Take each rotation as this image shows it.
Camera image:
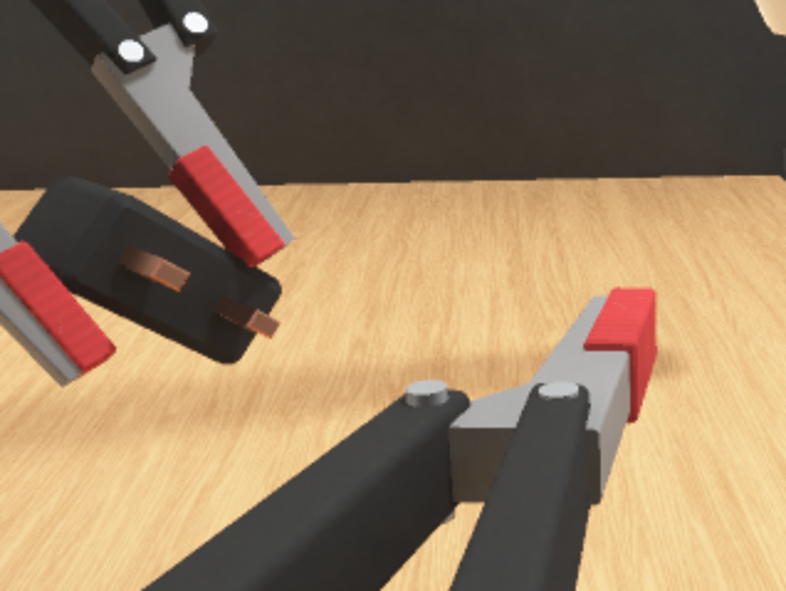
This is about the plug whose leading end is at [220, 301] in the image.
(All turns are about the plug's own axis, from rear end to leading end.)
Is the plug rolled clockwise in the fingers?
No
